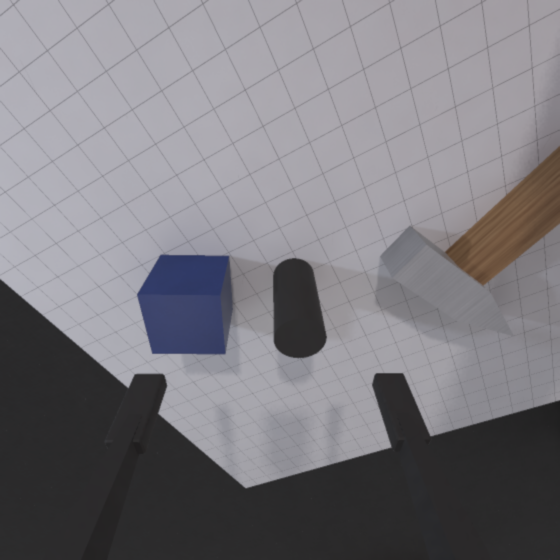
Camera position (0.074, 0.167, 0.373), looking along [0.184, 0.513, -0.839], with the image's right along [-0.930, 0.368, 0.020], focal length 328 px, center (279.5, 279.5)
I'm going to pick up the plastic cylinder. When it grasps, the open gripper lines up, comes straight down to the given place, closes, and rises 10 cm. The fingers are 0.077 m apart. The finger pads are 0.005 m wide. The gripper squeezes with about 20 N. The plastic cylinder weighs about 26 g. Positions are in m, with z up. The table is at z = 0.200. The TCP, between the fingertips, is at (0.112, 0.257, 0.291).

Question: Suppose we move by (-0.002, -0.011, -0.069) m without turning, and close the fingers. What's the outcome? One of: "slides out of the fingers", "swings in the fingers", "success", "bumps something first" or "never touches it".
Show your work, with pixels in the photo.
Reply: Open fingertips: (193, 262) and (338, 262)
Their height above the table: 0.022 m
Way in: clear.
Between the pads: nothing. They close 0.007 m to the side of it.
Answer: never touches it
